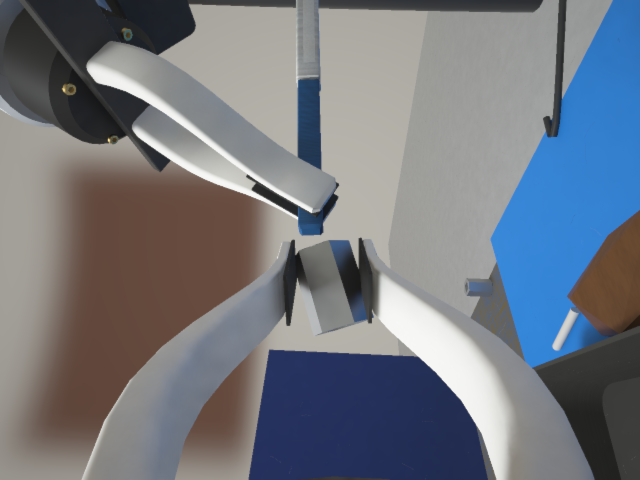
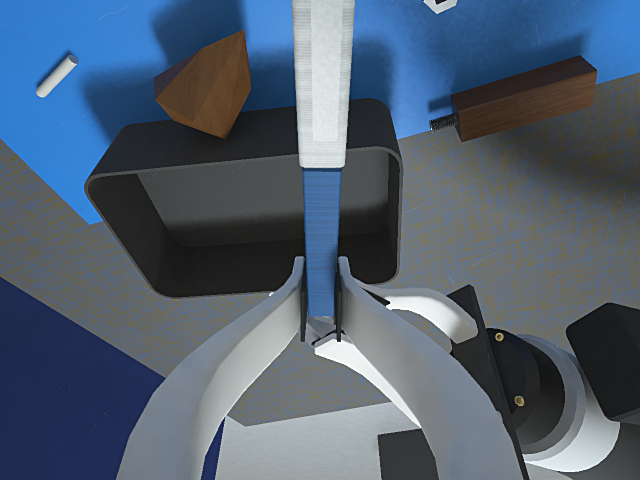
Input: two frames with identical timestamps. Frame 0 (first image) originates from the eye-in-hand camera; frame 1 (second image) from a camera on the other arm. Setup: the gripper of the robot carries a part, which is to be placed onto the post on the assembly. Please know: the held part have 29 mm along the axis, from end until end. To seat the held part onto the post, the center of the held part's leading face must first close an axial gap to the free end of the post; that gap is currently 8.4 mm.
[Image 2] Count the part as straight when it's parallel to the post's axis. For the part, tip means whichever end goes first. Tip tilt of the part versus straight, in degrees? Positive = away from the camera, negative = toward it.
-15°
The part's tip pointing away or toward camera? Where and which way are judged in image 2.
toward
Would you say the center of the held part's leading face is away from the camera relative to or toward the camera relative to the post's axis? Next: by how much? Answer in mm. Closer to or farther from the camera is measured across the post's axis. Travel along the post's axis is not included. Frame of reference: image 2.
away, 3 mm
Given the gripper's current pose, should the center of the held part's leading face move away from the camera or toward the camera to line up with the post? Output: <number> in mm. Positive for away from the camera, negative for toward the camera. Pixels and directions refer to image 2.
-3
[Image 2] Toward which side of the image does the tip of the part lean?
Right
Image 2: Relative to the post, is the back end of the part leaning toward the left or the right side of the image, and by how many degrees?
Toward the left side, 6 degrees
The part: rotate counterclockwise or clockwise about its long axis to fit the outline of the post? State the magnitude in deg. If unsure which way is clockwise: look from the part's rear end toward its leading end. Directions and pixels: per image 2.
clockwise, 13°
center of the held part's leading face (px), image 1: (320, 249)
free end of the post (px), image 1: (310, 232)
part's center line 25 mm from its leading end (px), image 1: (339, 315)
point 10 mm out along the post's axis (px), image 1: (311, 256)
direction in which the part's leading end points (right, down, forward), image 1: [-0.28, -0.92, 0.26]
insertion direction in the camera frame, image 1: [-0.02, -0.93, 0.36]
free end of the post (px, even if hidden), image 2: (321, 307)
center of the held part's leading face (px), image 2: (328, 310)
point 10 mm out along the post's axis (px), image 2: (320, 320)
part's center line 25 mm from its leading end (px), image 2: (322, 324)
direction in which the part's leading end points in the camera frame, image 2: [0.09, -0.42, -0.90]
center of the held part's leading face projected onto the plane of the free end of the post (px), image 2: (329, 299)
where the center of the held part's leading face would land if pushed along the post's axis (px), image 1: (319, 228)
